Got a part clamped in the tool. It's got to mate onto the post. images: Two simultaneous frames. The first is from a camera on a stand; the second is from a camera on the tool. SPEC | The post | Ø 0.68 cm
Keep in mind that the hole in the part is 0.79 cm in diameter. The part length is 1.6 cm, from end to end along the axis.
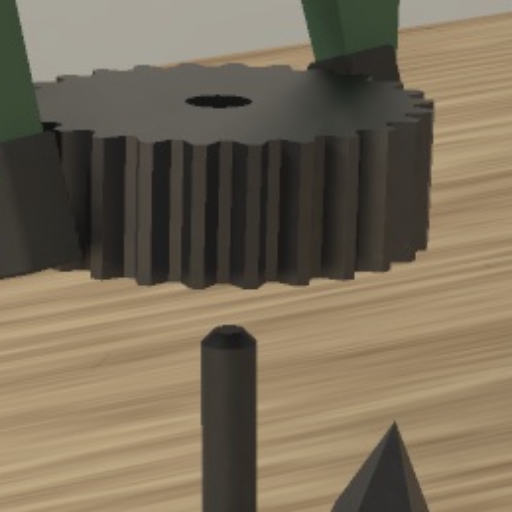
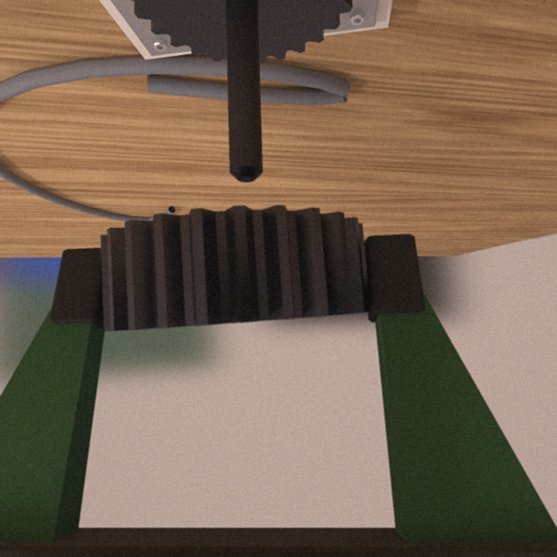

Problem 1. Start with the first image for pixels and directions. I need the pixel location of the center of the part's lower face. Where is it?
[215, 237]
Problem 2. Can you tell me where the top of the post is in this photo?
[228, 329]
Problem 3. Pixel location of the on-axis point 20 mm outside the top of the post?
[228, 167]
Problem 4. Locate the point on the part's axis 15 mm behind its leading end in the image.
[218, 112]
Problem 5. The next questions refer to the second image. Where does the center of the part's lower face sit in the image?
[236, 238]
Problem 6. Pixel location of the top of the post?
[246, 179]
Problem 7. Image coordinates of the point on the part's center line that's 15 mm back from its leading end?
[240, 314]
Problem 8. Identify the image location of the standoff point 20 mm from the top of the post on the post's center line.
[249, 278]
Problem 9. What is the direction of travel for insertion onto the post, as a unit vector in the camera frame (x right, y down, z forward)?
[-0.03, -1.00, 0.08]
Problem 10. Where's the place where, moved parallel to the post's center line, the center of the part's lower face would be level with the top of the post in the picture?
[234, 180]
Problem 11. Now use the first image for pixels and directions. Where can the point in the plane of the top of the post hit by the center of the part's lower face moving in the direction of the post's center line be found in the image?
[216, 333]
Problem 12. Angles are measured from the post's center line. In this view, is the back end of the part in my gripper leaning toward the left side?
No
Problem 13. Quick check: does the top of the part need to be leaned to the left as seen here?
Yes.
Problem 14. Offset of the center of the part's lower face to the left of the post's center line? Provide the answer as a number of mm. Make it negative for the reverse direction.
2
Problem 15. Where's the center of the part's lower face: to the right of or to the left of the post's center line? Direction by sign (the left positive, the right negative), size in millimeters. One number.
2
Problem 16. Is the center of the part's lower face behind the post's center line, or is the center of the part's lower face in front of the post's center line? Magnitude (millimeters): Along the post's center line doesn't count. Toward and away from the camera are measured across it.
In front, 2 mm
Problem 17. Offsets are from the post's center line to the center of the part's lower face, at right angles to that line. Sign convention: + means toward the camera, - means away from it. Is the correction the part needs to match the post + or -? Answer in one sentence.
The correction is -.
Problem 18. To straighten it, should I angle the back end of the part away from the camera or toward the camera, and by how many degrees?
Toward the camera, 2 degrees
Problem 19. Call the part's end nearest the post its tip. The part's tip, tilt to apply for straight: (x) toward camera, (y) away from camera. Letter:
y
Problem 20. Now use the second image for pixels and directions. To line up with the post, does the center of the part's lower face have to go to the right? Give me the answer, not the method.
Yes
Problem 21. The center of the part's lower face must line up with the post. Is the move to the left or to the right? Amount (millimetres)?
Right, 2 mm
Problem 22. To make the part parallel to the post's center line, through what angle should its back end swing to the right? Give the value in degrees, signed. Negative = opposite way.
-2
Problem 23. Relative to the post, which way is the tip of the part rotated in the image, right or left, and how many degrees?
Left, 2 degrees
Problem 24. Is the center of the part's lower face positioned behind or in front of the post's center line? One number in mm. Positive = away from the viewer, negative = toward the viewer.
1
